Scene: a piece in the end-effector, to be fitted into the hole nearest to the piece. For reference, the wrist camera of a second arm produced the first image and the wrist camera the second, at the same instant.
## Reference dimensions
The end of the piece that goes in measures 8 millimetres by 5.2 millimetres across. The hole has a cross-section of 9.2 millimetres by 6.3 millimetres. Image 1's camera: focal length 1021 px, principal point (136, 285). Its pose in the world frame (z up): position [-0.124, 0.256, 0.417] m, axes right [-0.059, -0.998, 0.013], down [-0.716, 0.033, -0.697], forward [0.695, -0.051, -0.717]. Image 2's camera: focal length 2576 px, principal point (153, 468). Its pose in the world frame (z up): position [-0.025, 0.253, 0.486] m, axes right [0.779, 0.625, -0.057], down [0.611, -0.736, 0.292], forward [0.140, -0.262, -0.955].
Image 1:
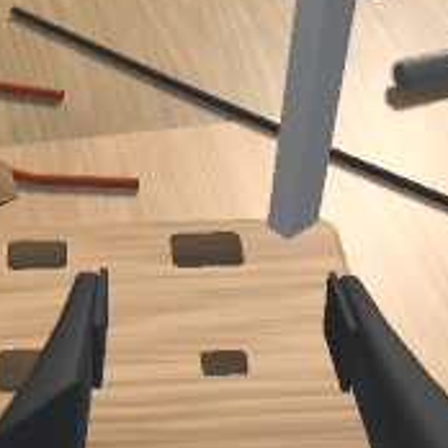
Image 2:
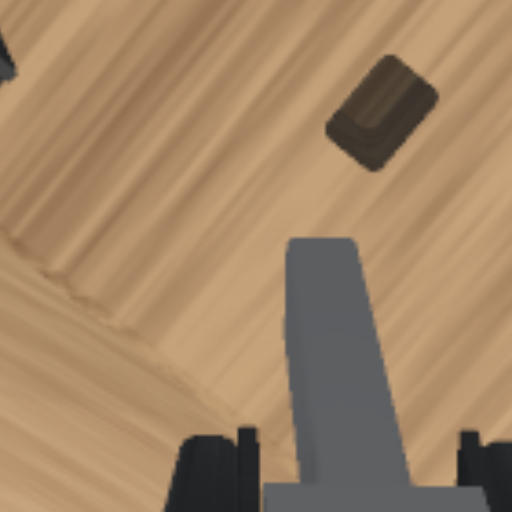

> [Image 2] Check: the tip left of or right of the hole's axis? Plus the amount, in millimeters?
left, 5.3 mm

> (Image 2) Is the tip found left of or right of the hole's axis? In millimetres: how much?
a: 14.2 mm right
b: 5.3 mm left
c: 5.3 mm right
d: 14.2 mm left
b

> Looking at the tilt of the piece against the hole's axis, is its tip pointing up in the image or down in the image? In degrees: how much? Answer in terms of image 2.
up, 2°

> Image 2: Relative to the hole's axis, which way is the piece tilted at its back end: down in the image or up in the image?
down

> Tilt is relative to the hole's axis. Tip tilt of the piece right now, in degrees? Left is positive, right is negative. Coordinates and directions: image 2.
+2°

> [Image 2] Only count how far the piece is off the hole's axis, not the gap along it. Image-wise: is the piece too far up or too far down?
Too far down

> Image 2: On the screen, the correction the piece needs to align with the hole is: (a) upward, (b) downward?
(a) upward

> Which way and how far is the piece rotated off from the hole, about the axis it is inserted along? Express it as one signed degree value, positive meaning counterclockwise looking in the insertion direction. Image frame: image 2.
+38°

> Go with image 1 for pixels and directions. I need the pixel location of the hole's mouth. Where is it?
(224, 362)

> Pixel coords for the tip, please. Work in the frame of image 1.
(292, 223)

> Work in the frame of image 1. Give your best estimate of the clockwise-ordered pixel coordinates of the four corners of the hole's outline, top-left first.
(199, 351), (245, 349), (249, 374), (202, 376)

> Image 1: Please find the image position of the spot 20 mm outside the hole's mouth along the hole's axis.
(232, 291)

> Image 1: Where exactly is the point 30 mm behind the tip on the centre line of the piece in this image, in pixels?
(315, 70)

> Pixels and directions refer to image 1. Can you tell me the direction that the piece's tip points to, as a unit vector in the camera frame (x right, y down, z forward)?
[-0.01, 0.73, 0.68]

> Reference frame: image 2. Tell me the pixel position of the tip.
(320, 290)

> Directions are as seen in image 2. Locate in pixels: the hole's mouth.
(381, 113)

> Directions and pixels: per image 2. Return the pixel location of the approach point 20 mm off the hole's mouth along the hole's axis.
(388, 154)

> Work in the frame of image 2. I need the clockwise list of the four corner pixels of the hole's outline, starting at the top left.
(387, 49), (443, 95), (375, 177), (319, 131)

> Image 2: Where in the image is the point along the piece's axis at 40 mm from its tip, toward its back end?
(348, 464)

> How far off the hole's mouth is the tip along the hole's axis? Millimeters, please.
35.8 mm

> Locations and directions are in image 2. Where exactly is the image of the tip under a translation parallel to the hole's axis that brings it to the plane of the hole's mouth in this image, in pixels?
(318, 197)

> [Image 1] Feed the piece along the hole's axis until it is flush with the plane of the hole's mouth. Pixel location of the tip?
(270, 359)

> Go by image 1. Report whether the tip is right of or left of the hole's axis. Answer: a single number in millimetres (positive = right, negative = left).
8.7
